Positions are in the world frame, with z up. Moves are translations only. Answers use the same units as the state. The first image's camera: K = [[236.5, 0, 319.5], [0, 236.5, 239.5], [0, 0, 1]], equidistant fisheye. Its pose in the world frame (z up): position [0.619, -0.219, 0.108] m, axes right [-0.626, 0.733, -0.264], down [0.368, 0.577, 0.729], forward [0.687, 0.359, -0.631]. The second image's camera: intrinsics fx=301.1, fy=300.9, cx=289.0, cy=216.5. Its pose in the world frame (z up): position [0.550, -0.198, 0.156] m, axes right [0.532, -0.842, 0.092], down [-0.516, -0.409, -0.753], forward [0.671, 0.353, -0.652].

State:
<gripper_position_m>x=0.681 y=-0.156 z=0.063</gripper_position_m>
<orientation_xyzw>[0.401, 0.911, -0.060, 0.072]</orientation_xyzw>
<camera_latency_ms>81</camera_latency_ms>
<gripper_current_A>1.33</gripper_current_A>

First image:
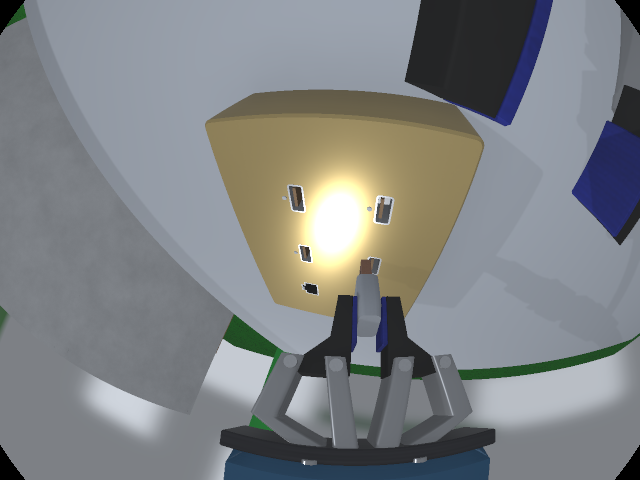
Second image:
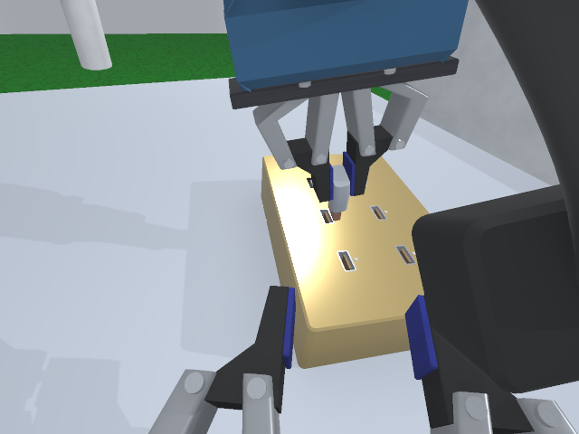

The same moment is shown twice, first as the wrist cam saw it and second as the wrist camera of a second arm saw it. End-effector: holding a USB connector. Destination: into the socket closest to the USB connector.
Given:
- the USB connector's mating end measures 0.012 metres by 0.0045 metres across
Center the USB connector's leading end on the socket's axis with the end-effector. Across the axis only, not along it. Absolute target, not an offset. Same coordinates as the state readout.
x=0.679 y=-0.153 z=0.063
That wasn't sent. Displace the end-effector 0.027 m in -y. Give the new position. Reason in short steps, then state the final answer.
Now at x=0.681 y=-0.156 z=0.063
Move by x=0.000 y=-0.027 z=0.000
x: 0.681 + 0.000 = 0.681
y: -0.156 - 0.027 = -0.183
z: 0.063 + 0.000 = 0.063
Answer: x=0.681 y=-0.183 z=0.063
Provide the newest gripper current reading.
1.33 A
